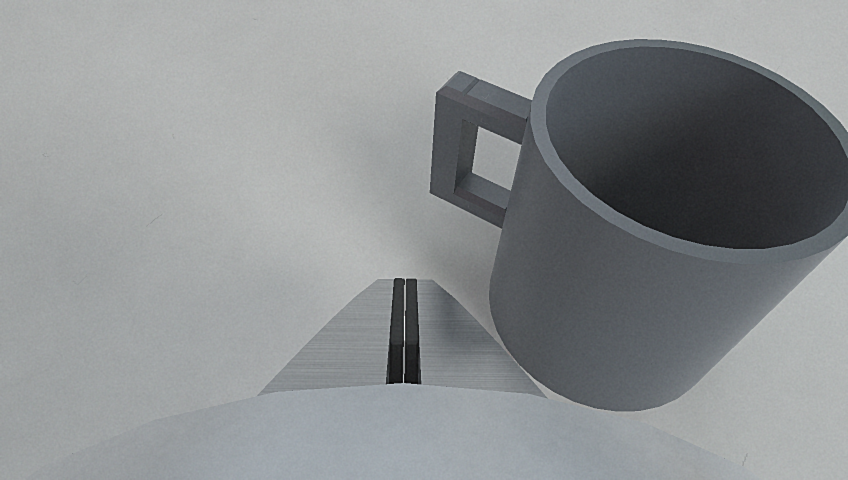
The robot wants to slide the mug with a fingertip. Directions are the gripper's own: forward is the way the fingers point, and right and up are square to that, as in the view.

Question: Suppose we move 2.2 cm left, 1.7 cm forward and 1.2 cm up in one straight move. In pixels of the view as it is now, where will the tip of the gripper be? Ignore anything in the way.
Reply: (314, 237)

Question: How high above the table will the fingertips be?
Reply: 5.1 cm

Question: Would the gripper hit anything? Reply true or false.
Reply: false

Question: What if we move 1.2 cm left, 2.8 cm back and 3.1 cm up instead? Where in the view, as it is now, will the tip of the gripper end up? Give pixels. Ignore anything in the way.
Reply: (326, 202)

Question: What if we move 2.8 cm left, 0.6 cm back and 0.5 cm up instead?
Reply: (271, 302)
